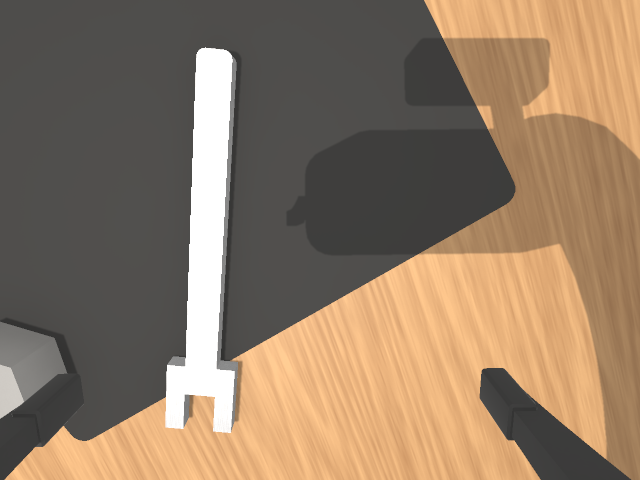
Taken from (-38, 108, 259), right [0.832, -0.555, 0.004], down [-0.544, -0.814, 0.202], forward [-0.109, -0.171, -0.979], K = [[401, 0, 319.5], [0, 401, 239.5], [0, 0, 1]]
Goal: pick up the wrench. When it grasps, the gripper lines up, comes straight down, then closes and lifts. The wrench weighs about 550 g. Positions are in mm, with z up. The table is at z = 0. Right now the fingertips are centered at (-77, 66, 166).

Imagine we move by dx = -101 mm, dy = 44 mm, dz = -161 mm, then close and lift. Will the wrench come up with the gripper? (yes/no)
no

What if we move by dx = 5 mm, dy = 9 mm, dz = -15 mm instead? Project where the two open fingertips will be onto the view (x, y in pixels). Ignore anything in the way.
(104, 326) and (458, 322)

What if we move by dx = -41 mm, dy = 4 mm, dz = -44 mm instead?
(59, 369) and (330, 366)

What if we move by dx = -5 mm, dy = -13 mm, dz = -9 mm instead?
(118, 413) and (474, 408)
